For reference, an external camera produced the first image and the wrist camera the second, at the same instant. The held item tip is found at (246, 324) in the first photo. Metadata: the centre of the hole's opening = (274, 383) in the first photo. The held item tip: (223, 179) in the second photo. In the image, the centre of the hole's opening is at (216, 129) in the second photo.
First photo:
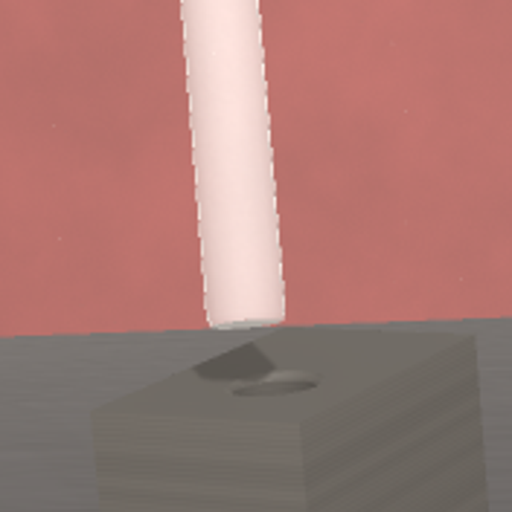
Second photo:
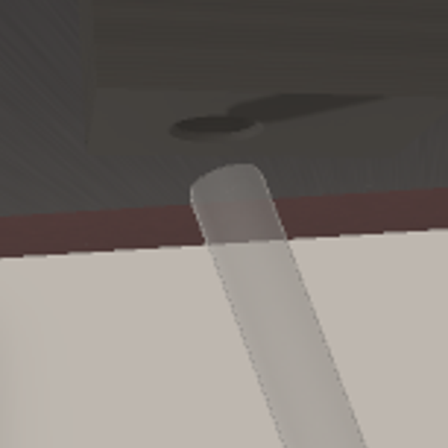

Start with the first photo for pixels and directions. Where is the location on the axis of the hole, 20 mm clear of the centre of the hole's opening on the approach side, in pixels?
(259, 208)
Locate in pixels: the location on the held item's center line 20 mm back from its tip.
(232, 151)
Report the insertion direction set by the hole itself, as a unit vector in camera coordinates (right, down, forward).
[0.07, 0.99, 0.12]
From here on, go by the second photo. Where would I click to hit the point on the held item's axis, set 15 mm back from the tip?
(268, 297)
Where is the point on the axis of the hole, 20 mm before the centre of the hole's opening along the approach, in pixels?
(226, 296)
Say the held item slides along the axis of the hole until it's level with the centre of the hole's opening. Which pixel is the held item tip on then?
(220, 122)
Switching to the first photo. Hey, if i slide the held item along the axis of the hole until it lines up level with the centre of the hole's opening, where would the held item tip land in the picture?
(252, 382)
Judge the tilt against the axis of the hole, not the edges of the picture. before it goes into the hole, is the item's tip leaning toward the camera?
yes
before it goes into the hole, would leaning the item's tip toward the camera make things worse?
yes
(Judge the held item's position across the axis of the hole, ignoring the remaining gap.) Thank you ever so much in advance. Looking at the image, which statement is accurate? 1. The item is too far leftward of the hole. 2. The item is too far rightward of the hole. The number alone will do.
1
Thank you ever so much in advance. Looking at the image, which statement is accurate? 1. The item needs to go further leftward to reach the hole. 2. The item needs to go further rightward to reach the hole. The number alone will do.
2
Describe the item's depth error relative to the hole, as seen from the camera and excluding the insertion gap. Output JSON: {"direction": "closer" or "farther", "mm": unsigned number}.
{"direction": "farther", "mm": 2}
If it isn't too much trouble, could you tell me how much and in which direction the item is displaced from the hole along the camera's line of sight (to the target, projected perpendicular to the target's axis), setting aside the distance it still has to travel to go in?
2 mm away from the camera
